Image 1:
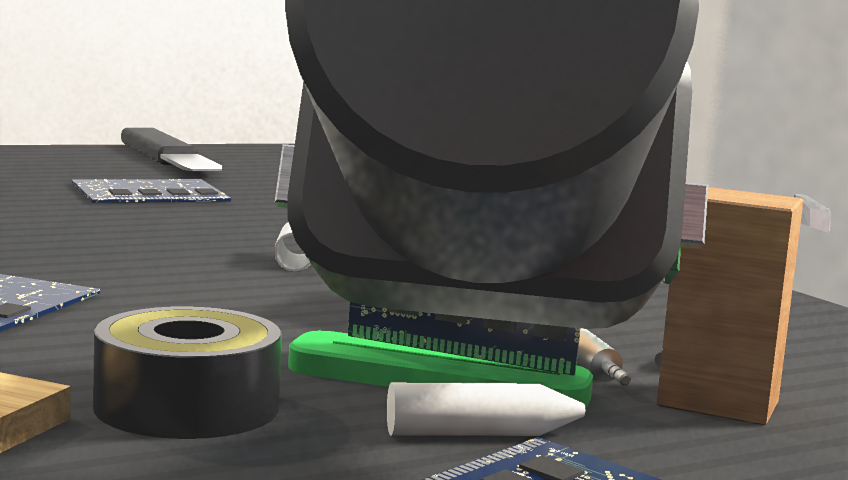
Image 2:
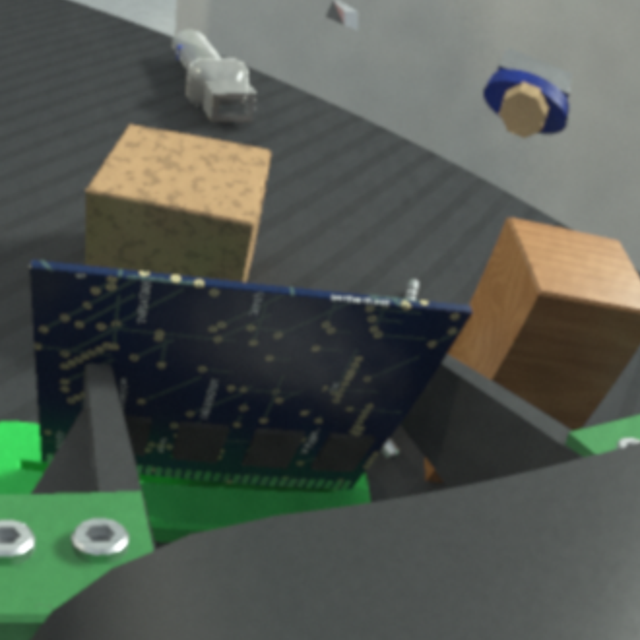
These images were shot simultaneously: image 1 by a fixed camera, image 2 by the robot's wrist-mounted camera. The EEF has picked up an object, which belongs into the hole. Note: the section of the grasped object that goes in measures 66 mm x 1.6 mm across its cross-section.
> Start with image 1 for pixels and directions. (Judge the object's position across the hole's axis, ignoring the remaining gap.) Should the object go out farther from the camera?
Yes
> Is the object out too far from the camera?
No
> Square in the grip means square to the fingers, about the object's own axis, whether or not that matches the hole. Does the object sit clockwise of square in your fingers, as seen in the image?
Yes
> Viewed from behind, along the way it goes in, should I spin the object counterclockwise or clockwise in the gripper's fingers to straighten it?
counterclockwise
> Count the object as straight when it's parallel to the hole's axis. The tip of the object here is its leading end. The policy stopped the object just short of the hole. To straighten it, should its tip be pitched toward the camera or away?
Its tip should be pitched toward the camera.
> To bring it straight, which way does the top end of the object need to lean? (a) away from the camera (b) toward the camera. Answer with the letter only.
a
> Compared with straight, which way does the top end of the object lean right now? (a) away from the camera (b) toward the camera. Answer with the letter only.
b
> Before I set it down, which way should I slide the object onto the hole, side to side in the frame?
Left
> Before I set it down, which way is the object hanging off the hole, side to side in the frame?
Right
